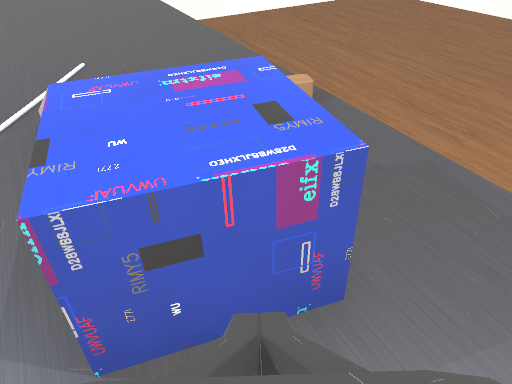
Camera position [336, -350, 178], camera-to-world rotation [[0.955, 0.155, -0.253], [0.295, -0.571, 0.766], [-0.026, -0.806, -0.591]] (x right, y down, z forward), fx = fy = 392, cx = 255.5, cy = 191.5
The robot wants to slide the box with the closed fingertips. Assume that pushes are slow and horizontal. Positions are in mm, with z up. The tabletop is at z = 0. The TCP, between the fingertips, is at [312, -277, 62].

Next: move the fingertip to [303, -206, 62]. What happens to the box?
It slides, and turns counterclockwise by about 15° (seen from above).

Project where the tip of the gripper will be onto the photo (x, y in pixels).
[286, 206]

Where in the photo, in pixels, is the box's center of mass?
[193, 189]
